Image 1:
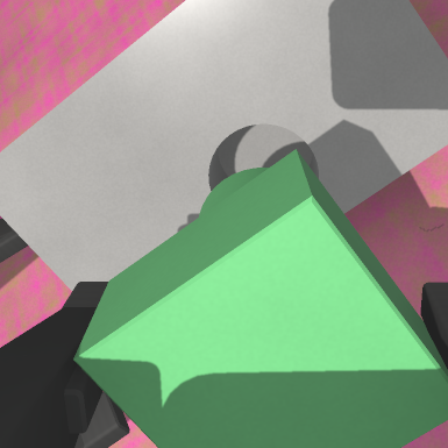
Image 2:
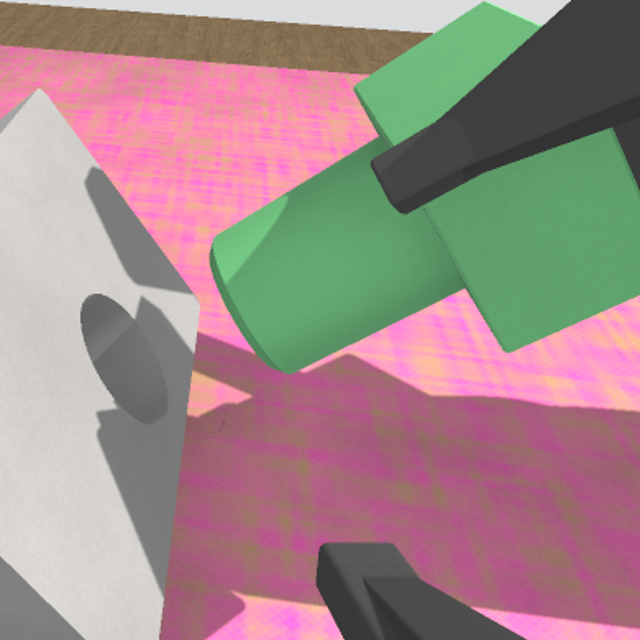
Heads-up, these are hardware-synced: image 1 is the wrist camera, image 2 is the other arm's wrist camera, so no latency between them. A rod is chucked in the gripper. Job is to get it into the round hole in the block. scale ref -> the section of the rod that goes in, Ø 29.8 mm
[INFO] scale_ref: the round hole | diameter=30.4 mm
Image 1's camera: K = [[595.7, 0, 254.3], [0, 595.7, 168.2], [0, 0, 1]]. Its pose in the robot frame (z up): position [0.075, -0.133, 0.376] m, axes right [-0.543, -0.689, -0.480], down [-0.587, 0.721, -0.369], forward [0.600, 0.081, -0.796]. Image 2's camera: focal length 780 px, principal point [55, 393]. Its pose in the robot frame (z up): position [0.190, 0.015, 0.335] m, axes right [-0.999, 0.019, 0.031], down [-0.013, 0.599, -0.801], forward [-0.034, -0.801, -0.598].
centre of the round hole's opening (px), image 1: [263, 177]
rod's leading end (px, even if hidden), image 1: [262, 226]
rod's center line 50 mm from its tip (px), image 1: [273, 350]
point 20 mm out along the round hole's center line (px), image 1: [262, 204]
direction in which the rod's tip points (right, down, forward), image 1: [-0.02, -0.29, 0.96]
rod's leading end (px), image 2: [245, 309]
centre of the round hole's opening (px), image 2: [126, 358]
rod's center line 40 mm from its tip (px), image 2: [456, 192]
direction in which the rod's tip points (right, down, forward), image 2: [-0.78, 0.44, 0.45]
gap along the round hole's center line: 26.8 mm
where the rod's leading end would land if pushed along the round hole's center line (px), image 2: [131, 369]
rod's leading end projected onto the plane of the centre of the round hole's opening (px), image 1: [264, 186]
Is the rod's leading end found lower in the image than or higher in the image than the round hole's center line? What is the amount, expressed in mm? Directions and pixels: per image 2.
lower, 2.6 mm
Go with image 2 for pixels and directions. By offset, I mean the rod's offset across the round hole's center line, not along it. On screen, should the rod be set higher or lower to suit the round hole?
higher
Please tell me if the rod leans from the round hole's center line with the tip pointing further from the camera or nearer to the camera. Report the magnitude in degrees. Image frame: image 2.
nearer, 3°
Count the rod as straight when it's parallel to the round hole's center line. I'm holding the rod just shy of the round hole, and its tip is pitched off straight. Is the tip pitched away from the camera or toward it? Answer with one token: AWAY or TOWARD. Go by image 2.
TOWARD
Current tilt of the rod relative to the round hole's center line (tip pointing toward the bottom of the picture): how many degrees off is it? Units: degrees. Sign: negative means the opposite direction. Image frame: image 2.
1
